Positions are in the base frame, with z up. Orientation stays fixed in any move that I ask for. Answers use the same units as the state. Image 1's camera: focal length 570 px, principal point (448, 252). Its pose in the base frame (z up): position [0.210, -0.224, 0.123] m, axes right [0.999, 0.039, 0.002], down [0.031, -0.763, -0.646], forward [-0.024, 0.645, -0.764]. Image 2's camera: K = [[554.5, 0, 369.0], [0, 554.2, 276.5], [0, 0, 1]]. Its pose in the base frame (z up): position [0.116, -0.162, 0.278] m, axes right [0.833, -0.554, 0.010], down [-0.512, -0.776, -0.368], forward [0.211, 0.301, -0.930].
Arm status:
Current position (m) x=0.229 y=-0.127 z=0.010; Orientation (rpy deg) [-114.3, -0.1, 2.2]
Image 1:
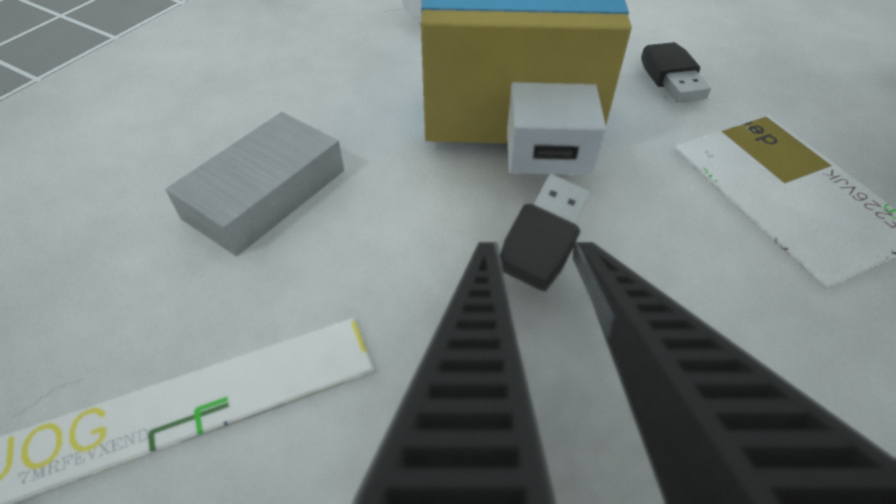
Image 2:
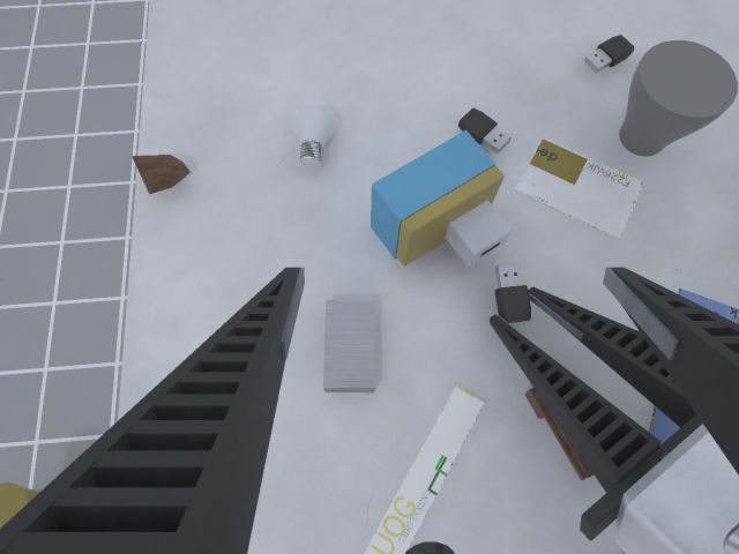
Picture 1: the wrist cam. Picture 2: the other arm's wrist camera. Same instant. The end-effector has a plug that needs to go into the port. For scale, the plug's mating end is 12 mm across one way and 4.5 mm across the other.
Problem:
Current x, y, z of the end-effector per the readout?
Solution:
x=0.229 y=-0.127 z=0.010
